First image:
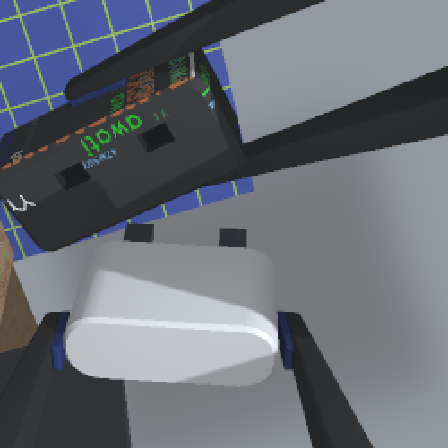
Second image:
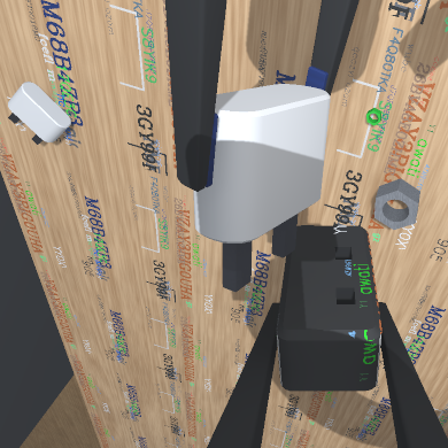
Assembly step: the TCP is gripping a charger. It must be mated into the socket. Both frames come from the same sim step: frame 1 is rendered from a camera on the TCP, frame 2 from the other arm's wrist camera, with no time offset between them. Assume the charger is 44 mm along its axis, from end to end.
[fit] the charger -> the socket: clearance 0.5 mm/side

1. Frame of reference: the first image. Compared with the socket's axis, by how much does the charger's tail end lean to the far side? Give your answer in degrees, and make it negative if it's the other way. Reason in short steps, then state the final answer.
If it were straight, the charger would be seen about 36° from end-on
It's seen about 33° from end-on
Its tail end leans 36 - 33 = 3° to the near side, so its tip points to the far side
Final answer: -3

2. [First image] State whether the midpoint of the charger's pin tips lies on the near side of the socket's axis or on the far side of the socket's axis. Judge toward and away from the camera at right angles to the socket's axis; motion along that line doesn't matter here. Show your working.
The first image: tip at [186, 232], socket at [113, 157]
The second image: tip at [261, 268], socket at [344, 273]
Let g be the gap along the axis, d the offset away from the first image's camera, and s the offset to the right in the first image
s ≈ 17.3 mm
In the first image it looks 15.8 mm out along the axis: 0.51 g + 0.86 d - 0.08 s = 15.8
In the second image it looks 0.8 mm out along the axis: 0.83 g + 0.25 d - 0.5 s = 0.8
Solving: g = 6.5 mm, d = 16.1 mm
Final answer: Far side

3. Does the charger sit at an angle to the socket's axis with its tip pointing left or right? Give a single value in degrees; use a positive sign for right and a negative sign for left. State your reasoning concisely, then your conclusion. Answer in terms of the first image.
Tip at [186, 232]
30 mm back along its center line: [175, 310]
If it were straight, that would be at [191, 317]
The difference has a component of 16.0 px left
At about 4.82 px/mm, that's 16.0 / 4.82 = 3.3 mm
Its tail end leans asin(3.3 / 30) = 6° that way, so its tip points right
Final answer: 6

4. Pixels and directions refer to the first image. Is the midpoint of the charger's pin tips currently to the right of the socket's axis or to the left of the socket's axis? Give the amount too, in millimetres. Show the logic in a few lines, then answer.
Tip at [186, 232], socket at [113, 157]
Gap along the axis ≈ 6.6 mm
Pushed straight in, it lands at [186, 216]
Its miss has a component of 72.7 px right
Scale that way ≈ 4.21 px/mm
Offset = 72.7 / 4.21 = 17.3 mm
Final answer: 17.3 mm right

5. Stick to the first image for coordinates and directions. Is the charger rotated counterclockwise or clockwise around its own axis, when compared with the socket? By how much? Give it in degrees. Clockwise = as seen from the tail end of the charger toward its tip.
27° clockwise

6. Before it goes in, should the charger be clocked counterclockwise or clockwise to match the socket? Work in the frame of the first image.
counterclockwise

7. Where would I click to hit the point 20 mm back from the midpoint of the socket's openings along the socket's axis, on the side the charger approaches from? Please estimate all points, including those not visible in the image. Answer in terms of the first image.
[109, 206]

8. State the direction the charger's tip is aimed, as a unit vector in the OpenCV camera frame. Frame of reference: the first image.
[0.07, -0.60, 0.80]

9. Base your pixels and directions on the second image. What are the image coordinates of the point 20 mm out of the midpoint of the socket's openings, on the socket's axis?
[345, 210]

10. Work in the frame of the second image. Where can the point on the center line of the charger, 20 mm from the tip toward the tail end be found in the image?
[264, 197]

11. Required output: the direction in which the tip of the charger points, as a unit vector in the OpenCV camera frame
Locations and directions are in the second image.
[-0.11, 0.85, 0.51]

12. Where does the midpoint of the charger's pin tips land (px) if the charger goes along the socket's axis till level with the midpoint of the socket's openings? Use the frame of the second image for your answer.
[263, 288]

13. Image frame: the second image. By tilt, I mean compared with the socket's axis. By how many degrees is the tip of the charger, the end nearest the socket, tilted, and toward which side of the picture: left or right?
6° to the left

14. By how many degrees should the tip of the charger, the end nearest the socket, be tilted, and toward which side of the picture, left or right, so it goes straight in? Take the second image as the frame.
6° to the right
